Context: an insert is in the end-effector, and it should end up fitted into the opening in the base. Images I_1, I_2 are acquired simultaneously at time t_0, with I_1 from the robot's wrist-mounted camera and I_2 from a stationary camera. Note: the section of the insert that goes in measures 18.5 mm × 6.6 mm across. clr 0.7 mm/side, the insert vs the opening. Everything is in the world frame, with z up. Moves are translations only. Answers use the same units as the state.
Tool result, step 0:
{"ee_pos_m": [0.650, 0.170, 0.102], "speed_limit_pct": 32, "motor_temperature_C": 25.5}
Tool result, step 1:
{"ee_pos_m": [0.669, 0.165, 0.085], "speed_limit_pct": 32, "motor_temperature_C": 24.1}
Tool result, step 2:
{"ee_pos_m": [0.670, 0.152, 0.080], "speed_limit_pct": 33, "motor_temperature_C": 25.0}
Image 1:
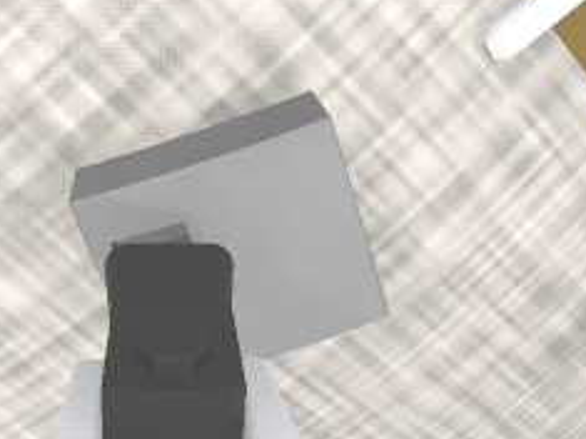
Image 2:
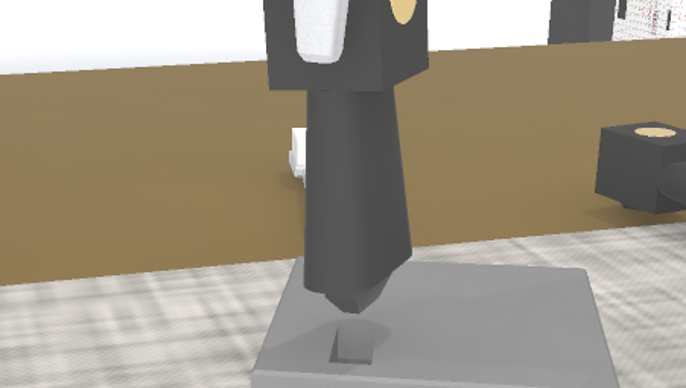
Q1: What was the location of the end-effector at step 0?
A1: [0.650, 0.170, 0.102]
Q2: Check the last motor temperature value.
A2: 25.0 C
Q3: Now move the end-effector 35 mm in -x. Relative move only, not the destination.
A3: [-0.035, 0.000, 0.000]
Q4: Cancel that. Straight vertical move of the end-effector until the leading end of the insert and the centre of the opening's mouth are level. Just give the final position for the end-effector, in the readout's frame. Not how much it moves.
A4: [0.670, 0.152, 0.073]
